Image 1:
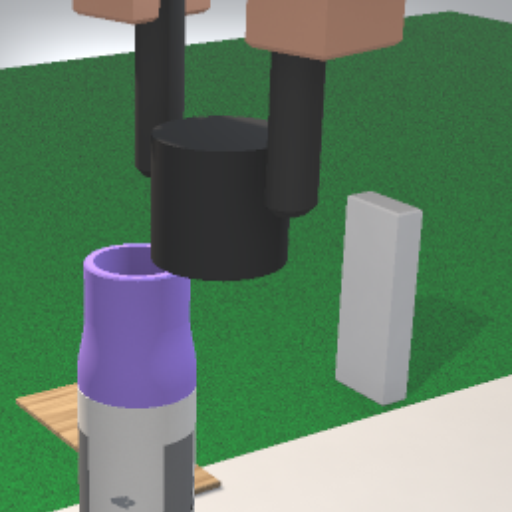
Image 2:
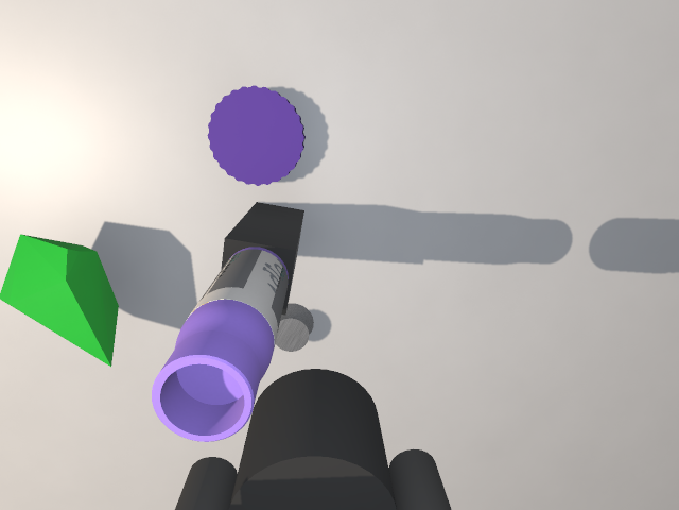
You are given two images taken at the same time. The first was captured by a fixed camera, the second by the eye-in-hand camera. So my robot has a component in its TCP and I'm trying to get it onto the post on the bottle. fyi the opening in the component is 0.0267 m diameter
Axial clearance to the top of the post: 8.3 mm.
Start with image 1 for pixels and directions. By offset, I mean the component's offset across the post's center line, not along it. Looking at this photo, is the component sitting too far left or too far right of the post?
It's sitting too far right.
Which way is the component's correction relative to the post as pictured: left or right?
Left
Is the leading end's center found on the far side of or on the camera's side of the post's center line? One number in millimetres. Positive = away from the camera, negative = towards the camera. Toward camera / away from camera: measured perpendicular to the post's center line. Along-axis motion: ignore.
-21.1
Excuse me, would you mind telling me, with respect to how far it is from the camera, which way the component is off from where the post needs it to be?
Too near the camera
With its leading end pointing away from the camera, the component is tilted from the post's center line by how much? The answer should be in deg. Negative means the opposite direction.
0
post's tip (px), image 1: [137, 260]
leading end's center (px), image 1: [218, 257]
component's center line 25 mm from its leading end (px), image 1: [221, 144]
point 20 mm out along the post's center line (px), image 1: [137, 177]
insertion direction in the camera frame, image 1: [0.01, 0.91, 0.41]
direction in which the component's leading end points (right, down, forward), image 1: [0.01, 0.91, 0.41]
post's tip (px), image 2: [202, 400]
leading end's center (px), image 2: [315, 424]
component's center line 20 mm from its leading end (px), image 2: [313, 492]
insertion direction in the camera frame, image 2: [-0.04, -0.30, 0.95]
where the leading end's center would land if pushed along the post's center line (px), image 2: [315, 402]
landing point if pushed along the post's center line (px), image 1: [217, 293]
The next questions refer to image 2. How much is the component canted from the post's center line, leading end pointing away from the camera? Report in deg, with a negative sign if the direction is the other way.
0
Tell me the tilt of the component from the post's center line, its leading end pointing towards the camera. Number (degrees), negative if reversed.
0
